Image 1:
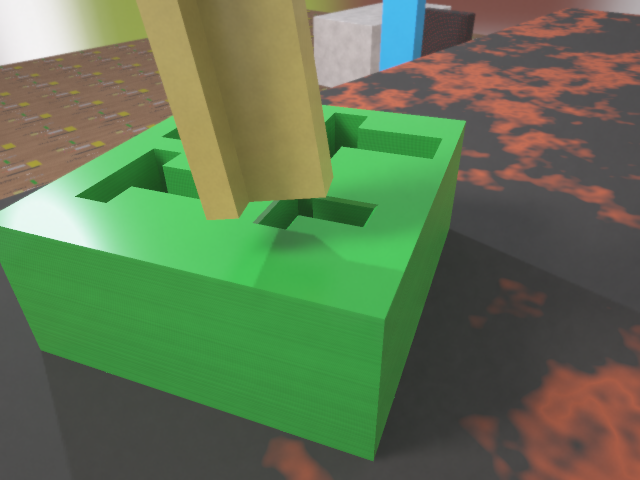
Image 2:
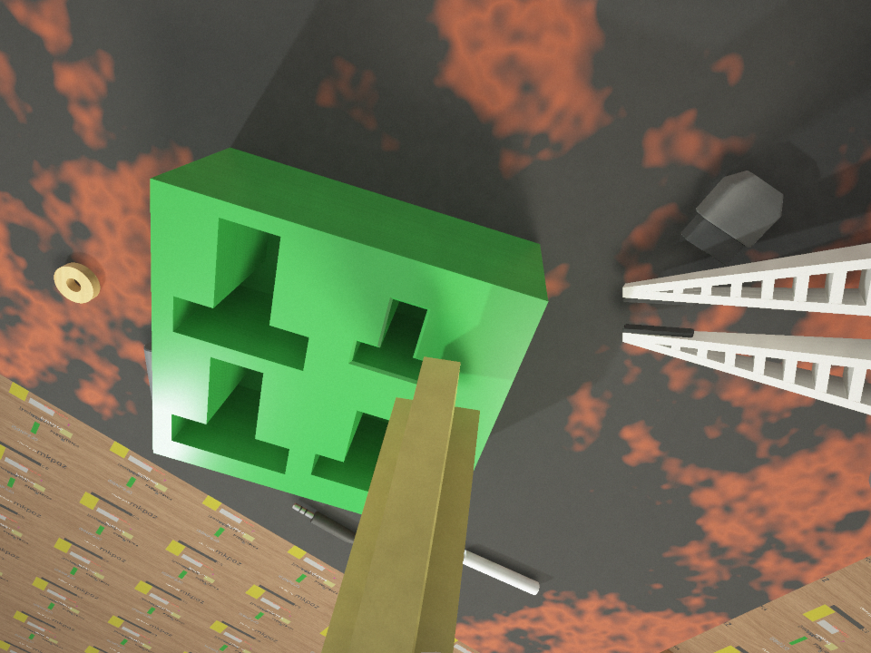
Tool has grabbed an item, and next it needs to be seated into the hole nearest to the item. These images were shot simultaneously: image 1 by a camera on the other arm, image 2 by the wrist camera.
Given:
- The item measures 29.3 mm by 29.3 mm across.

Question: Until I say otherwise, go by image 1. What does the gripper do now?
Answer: Swing the item's tail end 8.4° right and 2.8° toward the camera, pivoting on its leading end. Roll it 10.6° clockwise, as seen from its tail end. Shift the item 13 mm right and 14 mm away from the camera. Then slide it straight in.
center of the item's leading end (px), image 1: (276,190)
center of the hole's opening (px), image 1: (322,206)
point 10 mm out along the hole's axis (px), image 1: (321,177)
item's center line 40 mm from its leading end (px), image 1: (240,31)
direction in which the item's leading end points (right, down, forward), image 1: [0.16, 0.84, 0.52]
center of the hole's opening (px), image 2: (399,341)
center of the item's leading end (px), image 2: (439,391)
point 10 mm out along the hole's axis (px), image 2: (394,356)
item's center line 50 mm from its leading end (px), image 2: (411,527)
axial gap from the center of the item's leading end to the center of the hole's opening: 13 mm
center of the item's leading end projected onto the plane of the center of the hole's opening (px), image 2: (443,369)
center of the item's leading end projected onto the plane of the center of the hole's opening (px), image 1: (279,232)
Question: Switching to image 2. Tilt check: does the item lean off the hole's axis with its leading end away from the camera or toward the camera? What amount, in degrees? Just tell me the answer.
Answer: toward, 8.8°
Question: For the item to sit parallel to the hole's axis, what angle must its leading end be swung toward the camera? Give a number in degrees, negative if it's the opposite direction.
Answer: -8.8
